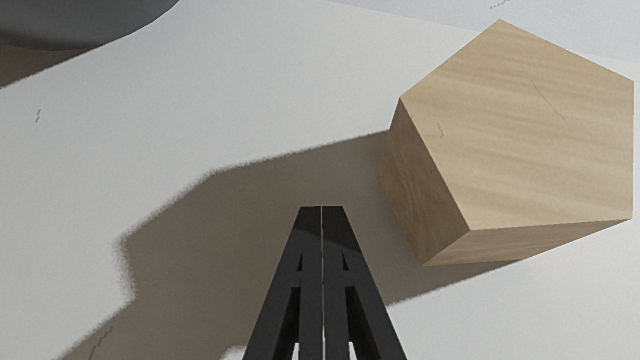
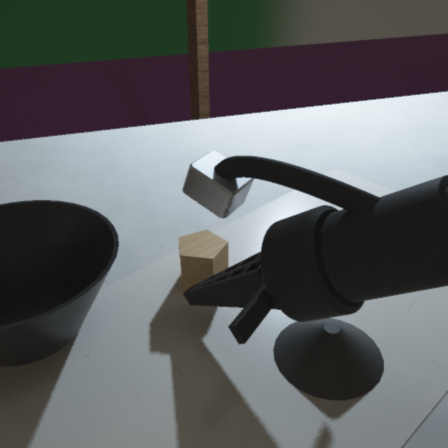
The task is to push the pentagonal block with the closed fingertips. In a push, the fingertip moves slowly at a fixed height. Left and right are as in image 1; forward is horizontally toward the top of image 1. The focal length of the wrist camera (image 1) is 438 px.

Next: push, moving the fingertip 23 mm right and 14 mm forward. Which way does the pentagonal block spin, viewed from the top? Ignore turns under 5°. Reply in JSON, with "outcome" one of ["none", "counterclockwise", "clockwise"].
{"outcome": "clockwise"}
